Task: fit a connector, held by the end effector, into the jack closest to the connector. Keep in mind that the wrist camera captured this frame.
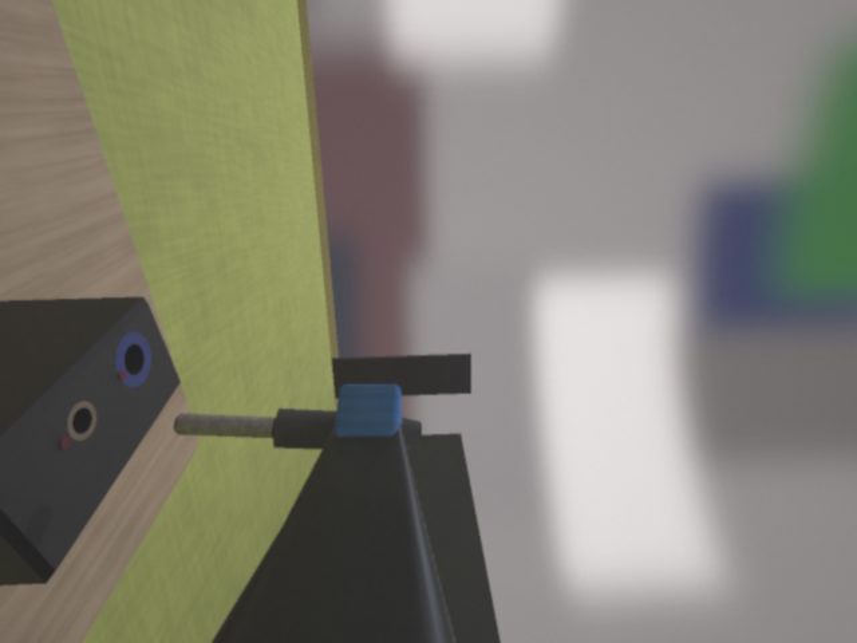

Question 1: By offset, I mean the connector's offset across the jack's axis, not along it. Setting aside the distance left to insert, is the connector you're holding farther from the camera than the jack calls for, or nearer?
Farther
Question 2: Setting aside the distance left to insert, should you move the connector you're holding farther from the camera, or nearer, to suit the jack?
Nearer
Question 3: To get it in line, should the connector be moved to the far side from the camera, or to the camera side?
To the camera side, 2.3 mm.
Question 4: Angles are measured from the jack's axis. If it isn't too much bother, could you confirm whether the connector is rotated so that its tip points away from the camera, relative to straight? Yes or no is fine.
No
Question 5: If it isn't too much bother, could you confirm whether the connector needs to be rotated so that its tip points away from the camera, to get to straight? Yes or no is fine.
Yes
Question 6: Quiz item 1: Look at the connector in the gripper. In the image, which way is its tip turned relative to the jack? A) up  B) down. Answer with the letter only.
A
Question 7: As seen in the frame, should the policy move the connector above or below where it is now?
Above
